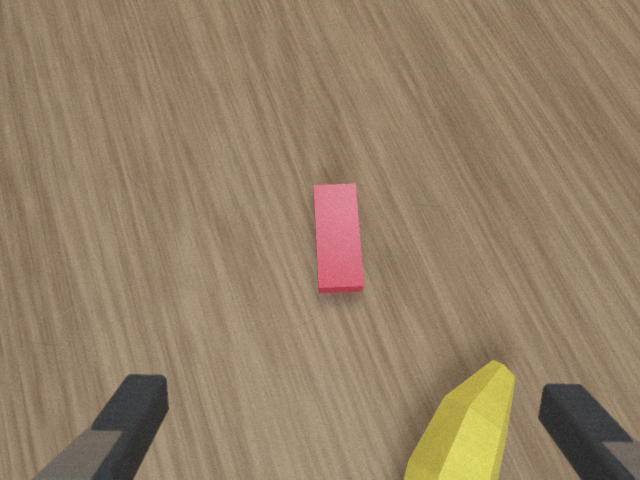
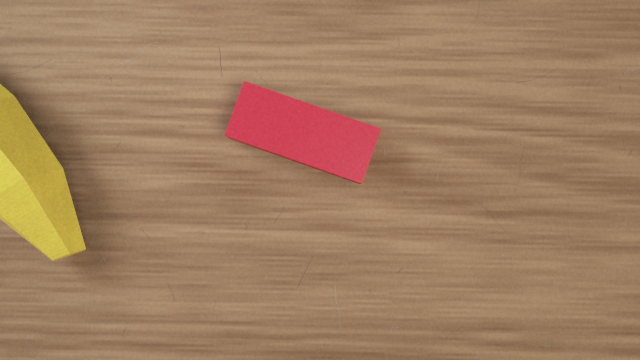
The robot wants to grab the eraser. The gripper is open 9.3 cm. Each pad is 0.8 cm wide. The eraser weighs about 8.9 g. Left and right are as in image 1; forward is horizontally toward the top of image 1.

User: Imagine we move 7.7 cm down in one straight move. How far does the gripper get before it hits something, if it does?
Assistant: About 6.2 cm

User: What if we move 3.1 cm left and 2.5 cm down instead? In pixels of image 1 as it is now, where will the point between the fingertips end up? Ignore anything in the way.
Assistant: [245, 399]

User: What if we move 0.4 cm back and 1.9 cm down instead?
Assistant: [349, 412]
